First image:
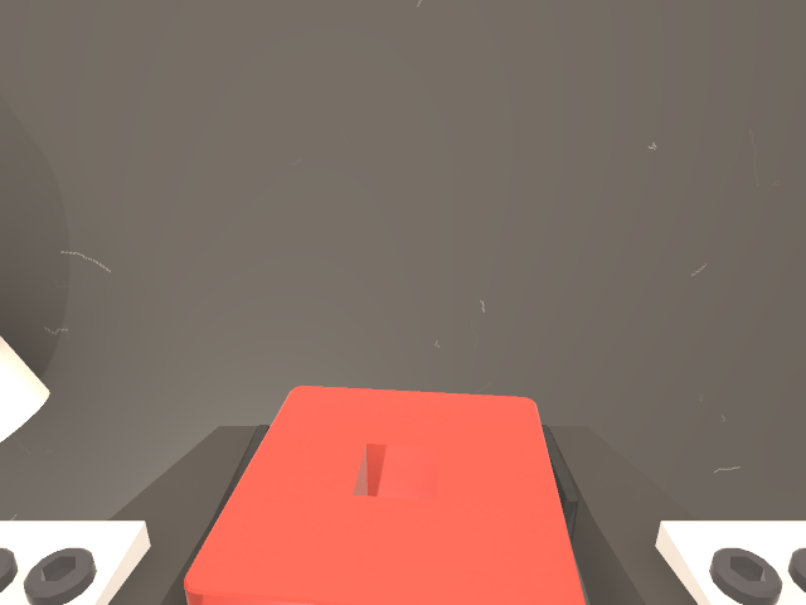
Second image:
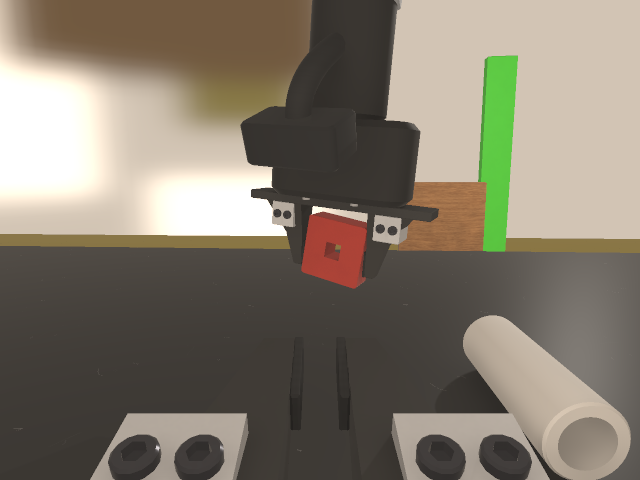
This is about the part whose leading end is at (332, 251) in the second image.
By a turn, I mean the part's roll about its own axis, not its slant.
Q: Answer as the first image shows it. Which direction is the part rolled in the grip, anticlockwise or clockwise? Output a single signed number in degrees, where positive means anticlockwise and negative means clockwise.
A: -6
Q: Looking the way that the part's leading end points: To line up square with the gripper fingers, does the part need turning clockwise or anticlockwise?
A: Clockwise
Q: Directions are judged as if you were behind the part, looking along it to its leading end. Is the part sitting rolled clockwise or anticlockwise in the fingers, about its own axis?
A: Anticlockwise
